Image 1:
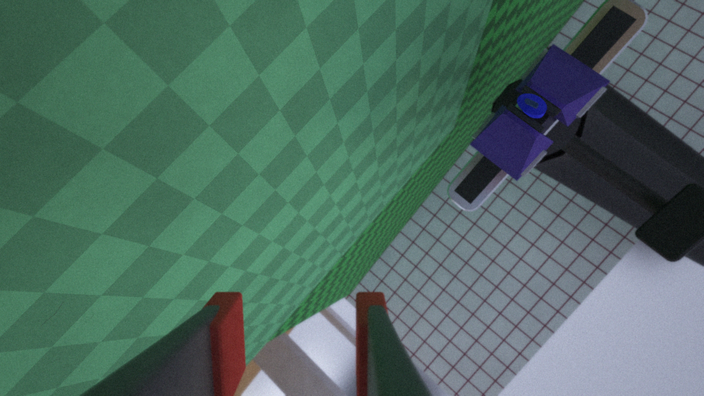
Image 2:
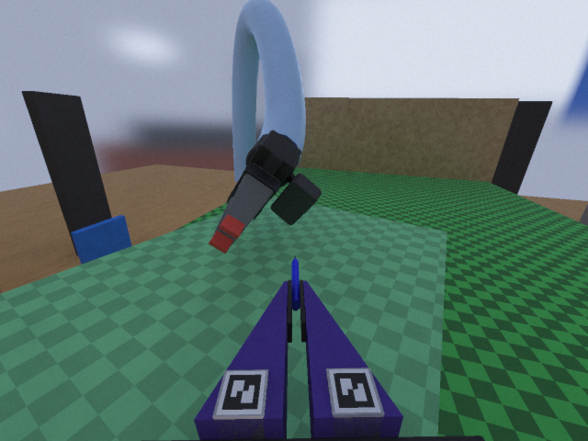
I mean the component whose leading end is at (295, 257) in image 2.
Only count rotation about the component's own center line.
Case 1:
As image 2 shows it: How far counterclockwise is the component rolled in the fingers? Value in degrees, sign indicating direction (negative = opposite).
-8.4
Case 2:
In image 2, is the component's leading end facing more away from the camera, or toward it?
Away
